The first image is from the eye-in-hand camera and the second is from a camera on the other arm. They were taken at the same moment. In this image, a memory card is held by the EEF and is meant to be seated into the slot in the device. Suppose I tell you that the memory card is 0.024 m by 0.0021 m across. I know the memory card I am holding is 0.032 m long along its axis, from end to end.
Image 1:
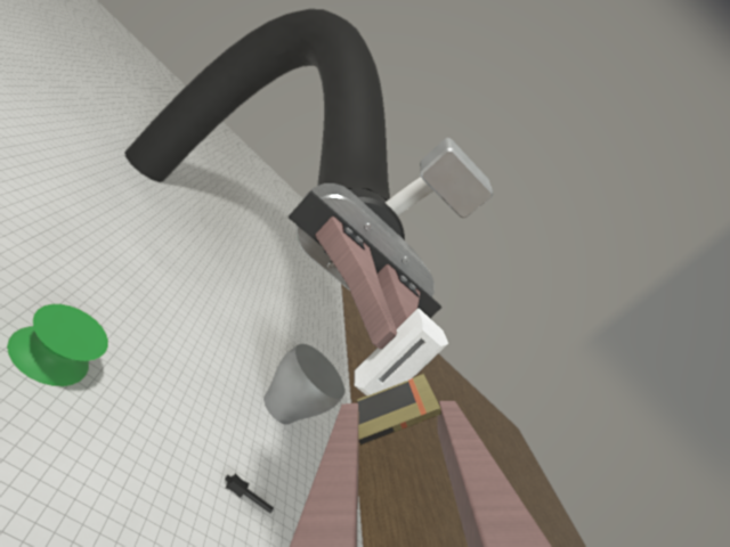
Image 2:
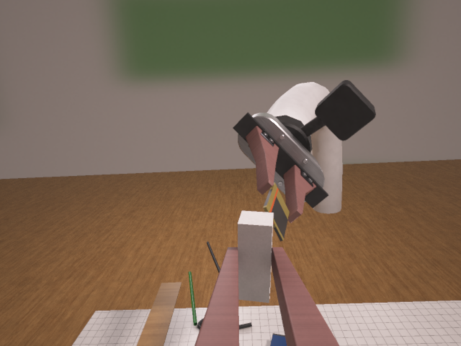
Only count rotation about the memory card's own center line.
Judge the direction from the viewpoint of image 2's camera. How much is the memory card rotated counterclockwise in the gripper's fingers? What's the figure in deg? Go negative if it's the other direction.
-20
